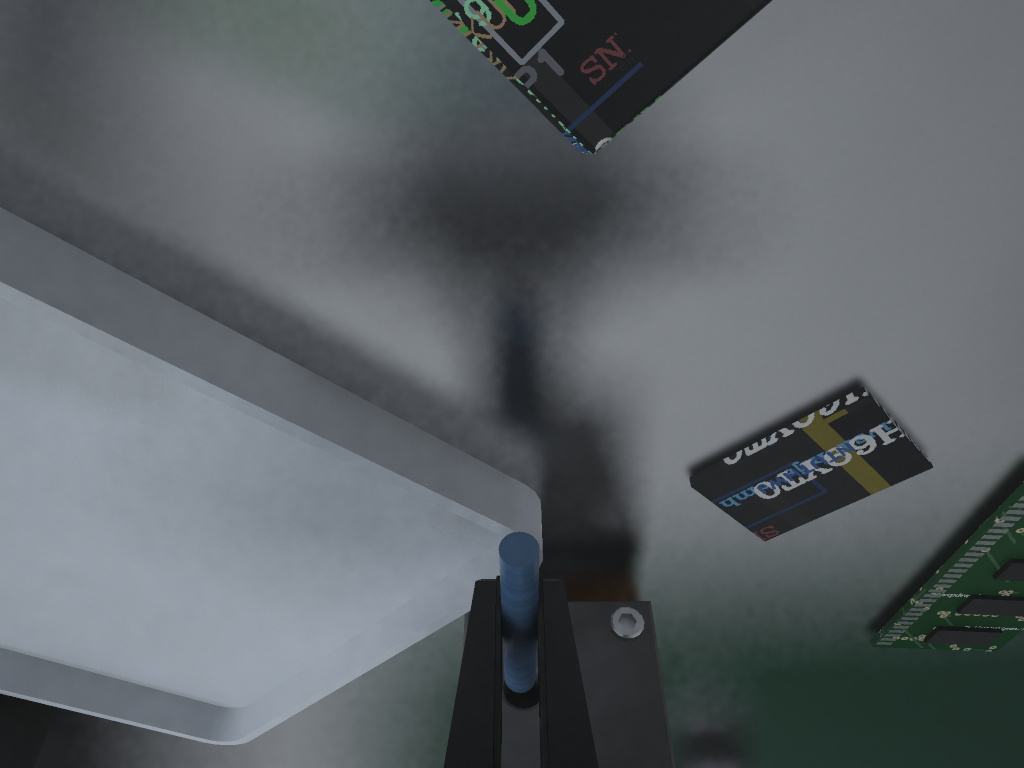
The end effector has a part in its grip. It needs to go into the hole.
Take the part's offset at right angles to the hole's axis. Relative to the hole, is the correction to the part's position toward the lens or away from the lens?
Away from the lens
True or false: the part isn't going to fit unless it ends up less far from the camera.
False
